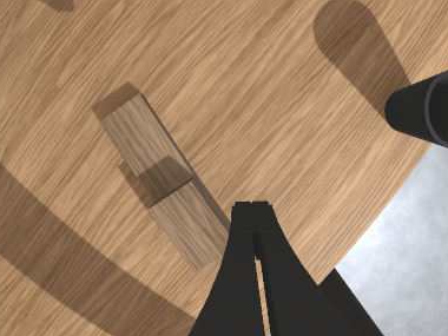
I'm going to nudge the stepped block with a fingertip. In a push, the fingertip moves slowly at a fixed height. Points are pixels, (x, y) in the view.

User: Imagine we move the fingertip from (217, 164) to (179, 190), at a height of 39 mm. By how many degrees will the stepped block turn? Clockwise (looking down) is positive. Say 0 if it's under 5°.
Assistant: -14
